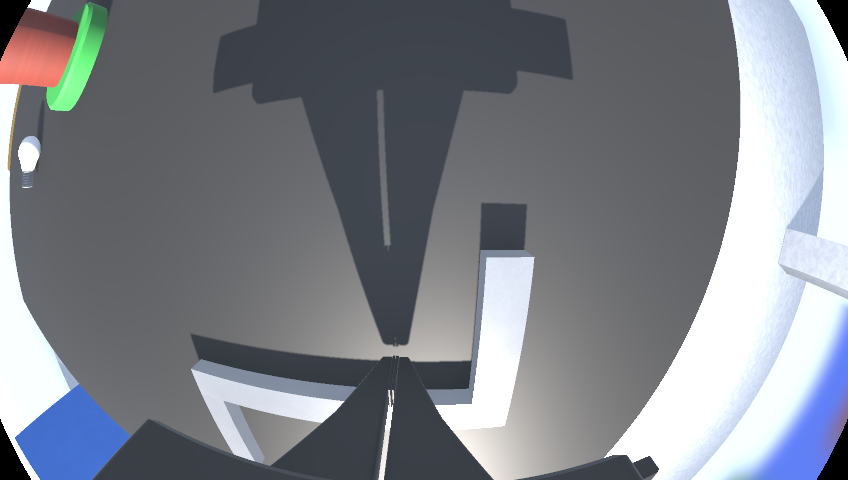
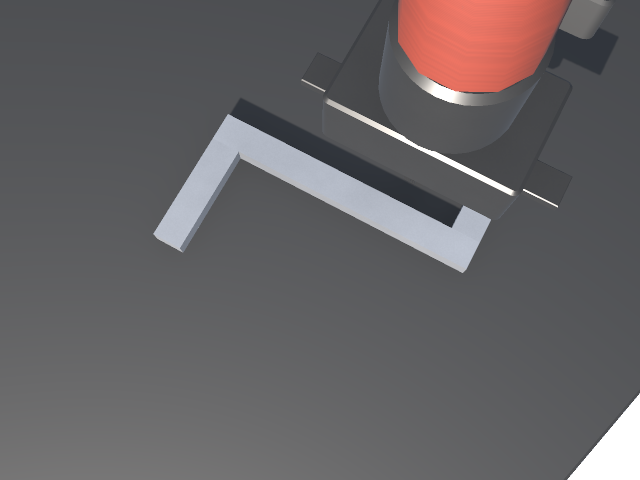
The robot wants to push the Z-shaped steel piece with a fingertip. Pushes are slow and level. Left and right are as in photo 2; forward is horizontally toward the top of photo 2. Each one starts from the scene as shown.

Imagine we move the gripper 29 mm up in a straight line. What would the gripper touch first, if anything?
Nothing

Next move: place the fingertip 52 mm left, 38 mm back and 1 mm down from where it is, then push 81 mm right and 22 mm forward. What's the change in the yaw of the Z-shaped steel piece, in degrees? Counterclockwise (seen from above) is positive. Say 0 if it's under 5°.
15

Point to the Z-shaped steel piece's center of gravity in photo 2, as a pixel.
(343, 192)

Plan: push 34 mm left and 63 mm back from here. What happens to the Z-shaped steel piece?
It slides, and turns clockwise by about 30° (seen from above).

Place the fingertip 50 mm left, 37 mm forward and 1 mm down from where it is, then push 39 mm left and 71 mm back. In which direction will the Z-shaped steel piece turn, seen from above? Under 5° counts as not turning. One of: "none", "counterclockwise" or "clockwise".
counterclockwise

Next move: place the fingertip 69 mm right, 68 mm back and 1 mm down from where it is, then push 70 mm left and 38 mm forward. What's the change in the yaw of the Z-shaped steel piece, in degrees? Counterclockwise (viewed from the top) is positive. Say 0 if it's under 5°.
0

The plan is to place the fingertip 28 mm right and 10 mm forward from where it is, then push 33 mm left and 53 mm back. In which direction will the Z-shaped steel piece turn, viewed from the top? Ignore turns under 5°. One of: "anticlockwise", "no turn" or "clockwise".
clockwise

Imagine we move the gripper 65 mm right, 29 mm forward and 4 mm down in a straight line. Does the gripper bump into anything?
Yes.

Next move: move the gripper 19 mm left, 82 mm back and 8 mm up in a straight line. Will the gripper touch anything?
Yes

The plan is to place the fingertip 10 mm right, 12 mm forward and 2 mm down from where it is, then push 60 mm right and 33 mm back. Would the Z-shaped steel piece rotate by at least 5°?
Yes

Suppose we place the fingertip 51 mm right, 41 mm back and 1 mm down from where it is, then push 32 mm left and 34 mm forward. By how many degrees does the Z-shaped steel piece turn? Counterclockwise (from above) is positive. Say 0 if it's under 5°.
8

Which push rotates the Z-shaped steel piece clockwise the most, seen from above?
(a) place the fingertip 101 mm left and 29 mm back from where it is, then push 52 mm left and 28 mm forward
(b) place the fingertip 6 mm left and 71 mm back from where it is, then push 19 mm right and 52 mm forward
(a)

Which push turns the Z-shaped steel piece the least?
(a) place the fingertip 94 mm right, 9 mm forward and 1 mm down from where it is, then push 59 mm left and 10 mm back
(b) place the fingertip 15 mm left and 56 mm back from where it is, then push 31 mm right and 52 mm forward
(a)

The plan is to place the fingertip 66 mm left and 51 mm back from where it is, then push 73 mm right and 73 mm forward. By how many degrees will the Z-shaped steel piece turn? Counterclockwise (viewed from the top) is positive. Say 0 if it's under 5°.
8
